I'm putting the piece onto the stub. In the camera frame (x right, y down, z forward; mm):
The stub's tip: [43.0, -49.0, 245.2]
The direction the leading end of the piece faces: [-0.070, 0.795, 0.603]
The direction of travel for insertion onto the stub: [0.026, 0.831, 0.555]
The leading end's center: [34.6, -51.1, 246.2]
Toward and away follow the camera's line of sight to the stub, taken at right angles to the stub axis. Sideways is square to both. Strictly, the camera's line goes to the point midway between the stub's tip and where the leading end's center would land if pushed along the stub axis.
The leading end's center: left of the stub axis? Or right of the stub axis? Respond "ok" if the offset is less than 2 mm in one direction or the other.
Left
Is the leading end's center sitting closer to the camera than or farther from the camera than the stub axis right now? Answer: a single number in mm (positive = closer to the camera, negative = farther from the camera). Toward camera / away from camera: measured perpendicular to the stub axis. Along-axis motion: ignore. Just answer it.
-0.7
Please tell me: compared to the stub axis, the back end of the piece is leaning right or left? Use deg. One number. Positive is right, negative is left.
6
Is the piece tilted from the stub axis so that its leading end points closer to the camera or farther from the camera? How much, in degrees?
Farther, 3 degrees
